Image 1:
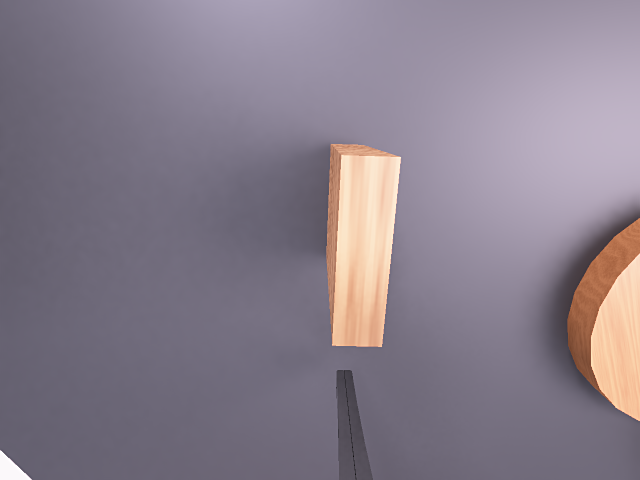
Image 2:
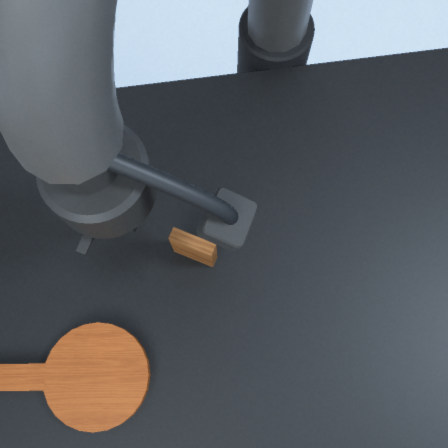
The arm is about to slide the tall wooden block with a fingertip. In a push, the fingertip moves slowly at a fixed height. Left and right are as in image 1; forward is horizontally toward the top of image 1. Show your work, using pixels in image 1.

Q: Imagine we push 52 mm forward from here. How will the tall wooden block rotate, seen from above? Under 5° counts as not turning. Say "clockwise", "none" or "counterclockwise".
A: Center of mass: (350, 223)
Path: (343, 376) to (345, 262)
The line of the push goes through the center of mass.
That leaves almost no lever to turn it.
Answer: none
